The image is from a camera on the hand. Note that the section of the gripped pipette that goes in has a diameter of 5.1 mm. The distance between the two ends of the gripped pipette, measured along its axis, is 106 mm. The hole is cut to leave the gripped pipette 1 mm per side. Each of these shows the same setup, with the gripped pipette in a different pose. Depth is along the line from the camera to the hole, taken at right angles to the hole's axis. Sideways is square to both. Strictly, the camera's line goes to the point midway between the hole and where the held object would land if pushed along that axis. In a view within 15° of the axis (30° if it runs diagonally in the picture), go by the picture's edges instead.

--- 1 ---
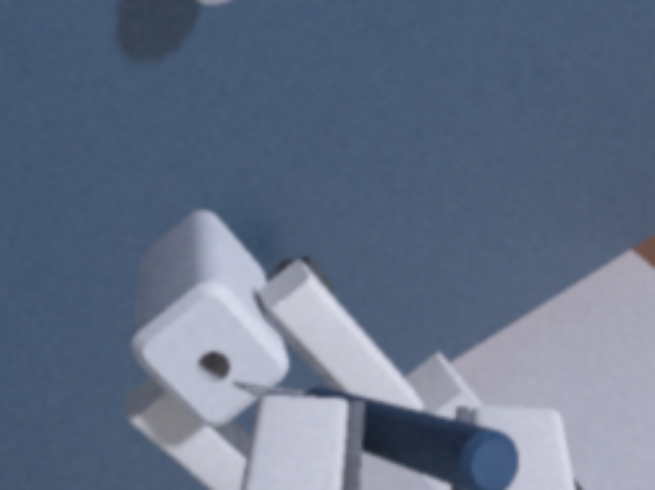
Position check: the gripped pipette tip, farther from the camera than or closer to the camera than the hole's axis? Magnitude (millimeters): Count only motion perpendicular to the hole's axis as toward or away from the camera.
Closer, 1 mm

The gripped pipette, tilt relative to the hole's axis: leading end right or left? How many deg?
Left, 14°

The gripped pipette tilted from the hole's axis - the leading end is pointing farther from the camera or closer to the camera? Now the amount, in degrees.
Farther, 16°
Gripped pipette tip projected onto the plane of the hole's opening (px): [232, 360]

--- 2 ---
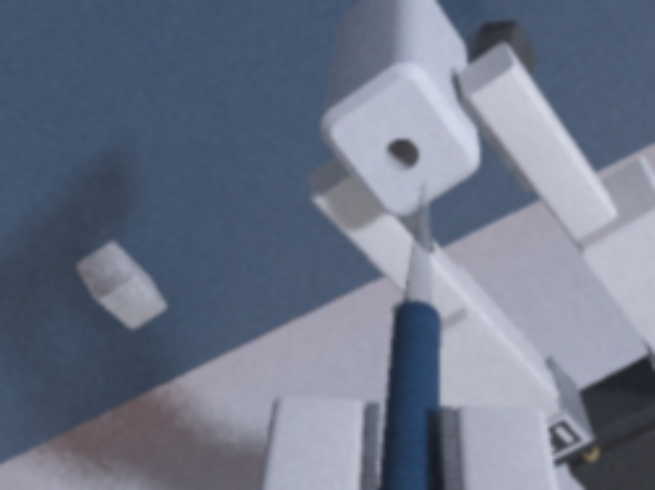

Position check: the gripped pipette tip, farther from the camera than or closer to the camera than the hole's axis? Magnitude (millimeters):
Farther, 1 mm

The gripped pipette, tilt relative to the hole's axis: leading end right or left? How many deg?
Right, 2°

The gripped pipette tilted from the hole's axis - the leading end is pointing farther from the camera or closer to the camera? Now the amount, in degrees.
0°
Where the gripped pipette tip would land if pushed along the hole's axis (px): [423, 158]

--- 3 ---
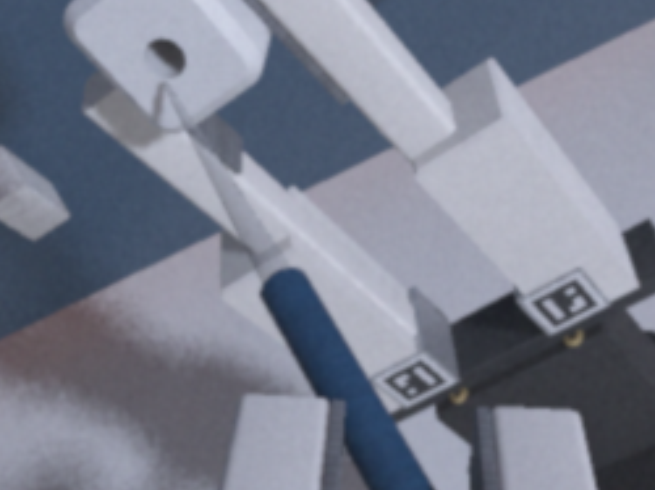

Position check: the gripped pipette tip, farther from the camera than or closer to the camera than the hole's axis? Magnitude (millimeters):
Farther, 3 mm

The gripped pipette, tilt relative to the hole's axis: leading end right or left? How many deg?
Left, 32°
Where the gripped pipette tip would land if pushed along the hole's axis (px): [166, 79]

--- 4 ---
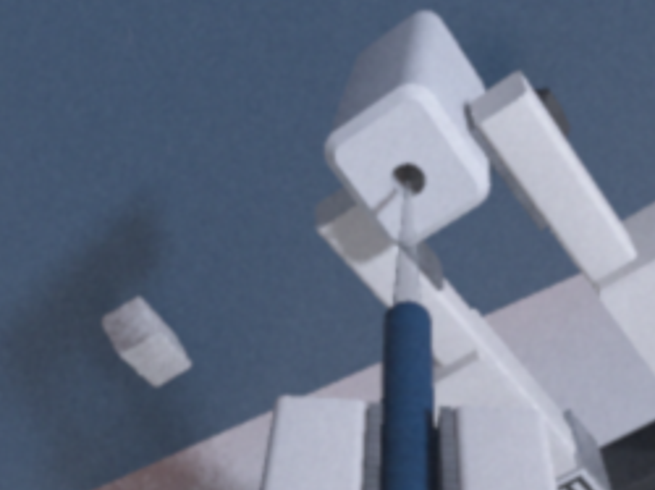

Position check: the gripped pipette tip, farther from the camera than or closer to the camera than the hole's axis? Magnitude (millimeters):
0 mm

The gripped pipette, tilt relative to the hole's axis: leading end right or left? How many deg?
Left, 3°

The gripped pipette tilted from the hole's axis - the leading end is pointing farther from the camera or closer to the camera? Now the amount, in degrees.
Closer, 4°
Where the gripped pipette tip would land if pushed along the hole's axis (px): [407, 180]

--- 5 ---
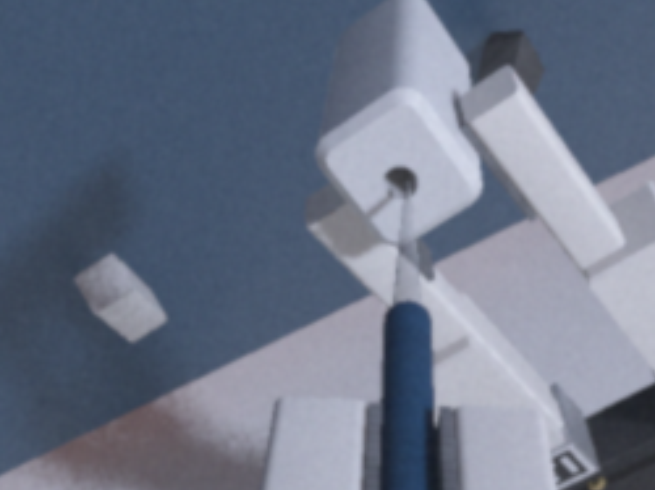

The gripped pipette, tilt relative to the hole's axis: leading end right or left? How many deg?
Left, 1°

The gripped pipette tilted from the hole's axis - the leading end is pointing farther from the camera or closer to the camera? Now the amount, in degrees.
0°
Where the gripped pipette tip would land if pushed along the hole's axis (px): [407, 183]

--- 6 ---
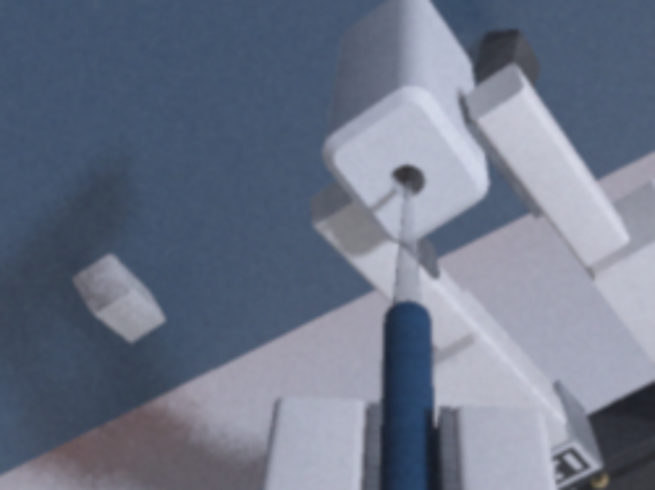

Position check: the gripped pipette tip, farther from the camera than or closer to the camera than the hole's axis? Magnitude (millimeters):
0 mm

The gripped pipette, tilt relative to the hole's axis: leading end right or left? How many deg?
0°

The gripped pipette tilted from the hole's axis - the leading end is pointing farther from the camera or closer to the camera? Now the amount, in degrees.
0°
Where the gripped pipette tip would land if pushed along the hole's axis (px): [407, 181]

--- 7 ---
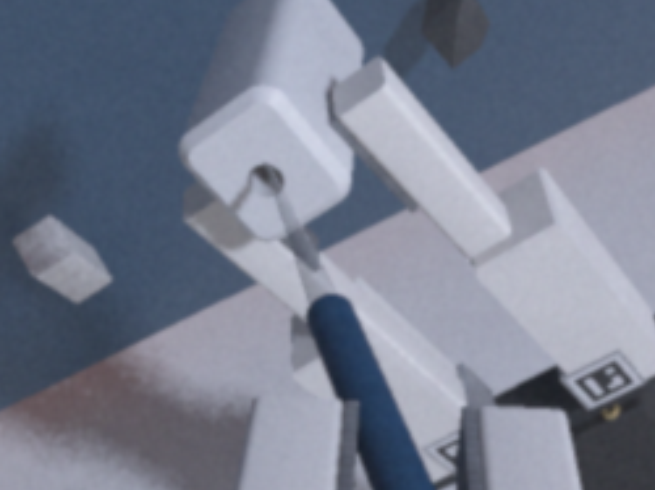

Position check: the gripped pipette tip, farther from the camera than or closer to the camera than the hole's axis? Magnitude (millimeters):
Closer, 4 mm

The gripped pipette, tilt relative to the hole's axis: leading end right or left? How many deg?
Left, 17°
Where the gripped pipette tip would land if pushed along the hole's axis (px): [267, 162]

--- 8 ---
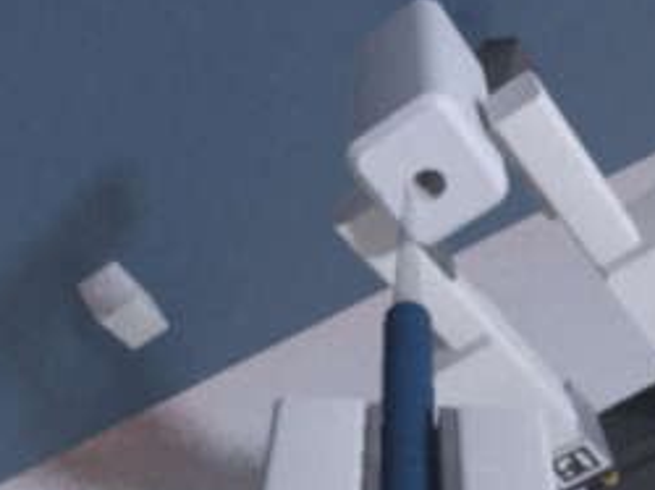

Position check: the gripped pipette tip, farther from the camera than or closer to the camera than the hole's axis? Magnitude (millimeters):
Closer, 3 mm

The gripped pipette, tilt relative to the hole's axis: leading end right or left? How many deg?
Right, 1°

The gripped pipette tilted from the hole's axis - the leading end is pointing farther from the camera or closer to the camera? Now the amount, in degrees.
0°
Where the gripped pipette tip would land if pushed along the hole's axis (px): [406, 170]
